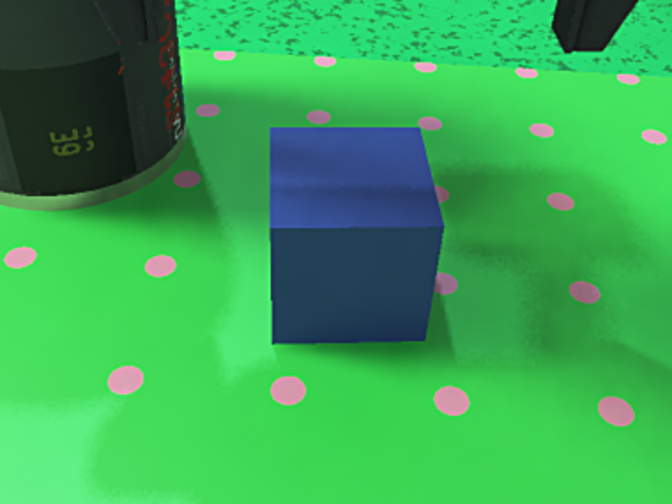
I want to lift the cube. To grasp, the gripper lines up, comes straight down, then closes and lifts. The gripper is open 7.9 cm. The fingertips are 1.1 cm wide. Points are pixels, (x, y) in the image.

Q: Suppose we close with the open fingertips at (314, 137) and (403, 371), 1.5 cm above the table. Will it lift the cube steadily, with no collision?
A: Yes
